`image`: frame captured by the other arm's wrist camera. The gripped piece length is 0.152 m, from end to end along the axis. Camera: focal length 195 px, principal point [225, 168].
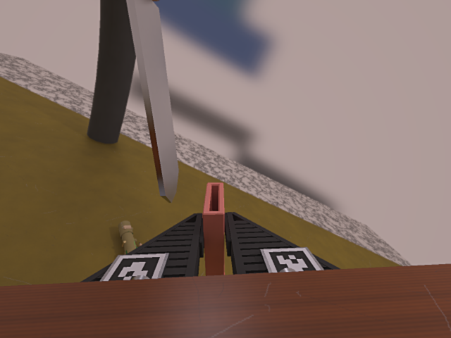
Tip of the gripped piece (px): [172, 197]
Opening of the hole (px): [214, 195]
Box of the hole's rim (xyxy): [209, 184, 218, 210]
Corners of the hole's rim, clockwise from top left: [211, 184], [218, 184], [218, 210], [209, 210]
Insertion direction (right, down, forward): [0.00, 0.94, 0.35]
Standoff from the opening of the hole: 2.0 mm
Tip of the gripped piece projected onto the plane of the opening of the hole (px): [173, 201]

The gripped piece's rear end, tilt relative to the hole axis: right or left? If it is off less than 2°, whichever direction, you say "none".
none

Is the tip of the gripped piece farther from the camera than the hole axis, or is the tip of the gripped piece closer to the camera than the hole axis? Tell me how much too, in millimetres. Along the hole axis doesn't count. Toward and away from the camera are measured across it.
Closer, 1.8 mm

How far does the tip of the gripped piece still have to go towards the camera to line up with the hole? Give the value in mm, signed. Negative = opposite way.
-1.8

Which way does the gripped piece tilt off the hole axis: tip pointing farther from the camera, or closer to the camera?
Farther

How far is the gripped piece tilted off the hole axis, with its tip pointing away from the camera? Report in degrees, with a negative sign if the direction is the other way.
2

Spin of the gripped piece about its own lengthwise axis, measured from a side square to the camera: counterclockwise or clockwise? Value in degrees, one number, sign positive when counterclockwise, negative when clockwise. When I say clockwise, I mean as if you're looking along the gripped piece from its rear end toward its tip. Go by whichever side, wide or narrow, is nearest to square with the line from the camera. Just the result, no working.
-17
